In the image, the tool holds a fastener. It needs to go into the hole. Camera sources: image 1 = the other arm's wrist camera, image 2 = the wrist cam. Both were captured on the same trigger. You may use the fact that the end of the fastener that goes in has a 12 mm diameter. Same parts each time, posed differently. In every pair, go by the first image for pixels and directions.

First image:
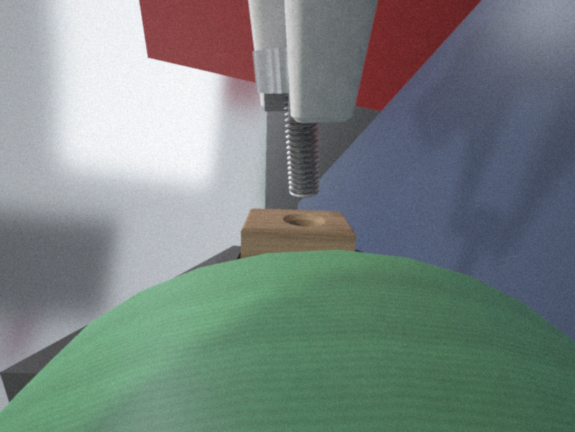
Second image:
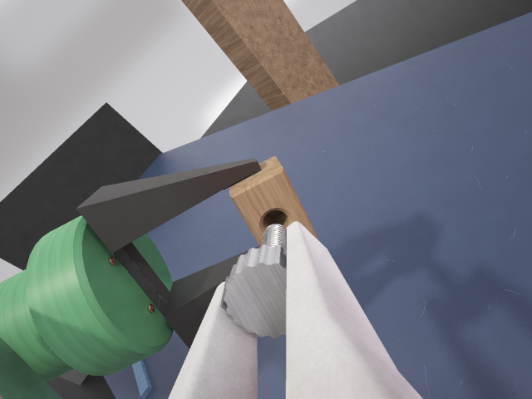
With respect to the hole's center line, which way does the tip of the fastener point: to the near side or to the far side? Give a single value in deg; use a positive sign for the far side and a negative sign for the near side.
11
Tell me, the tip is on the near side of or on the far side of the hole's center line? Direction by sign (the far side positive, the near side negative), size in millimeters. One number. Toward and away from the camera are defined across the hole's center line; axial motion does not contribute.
-2
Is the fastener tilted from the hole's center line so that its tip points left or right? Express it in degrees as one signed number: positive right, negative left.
5
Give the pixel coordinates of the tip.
(304, 191)
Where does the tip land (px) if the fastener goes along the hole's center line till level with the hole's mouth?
(302, 220)

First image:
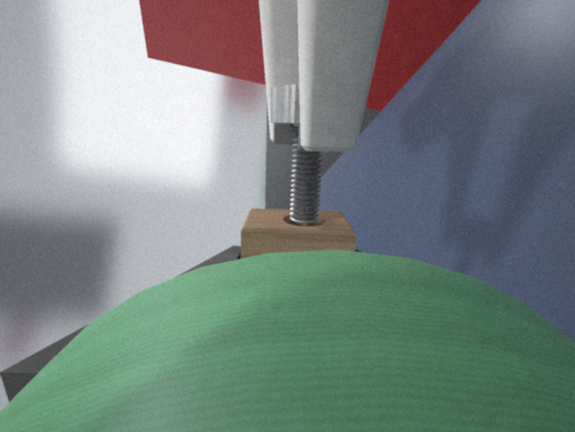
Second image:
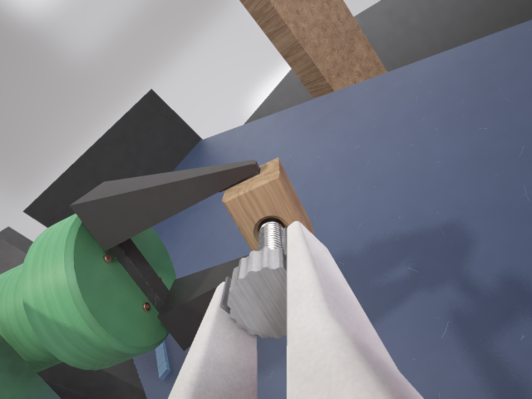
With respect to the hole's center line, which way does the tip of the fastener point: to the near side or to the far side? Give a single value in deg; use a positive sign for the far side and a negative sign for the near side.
0
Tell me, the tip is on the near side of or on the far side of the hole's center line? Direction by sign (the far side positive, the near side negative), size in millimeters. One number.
0
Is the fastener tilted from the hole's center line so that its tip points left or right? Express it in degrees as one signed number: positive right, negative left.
0
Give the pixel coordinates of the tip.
(304, 219)
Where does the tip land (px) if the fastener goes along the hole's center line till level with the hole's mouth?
(304, 219)
